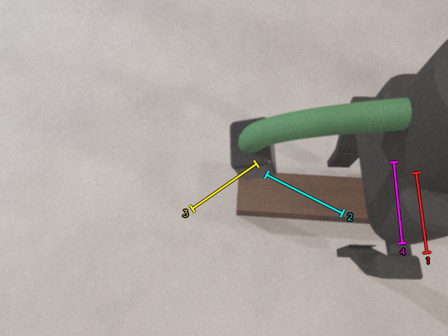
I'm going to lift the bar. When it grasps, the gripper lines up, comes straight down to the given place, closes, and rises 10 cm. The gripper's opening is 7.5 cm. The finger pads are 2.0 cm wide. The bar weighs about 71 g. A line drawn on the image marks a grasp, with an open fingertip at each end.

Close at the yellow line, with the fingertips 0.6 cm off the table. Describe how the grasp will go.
A finger catches its edge, and pushes it aside.
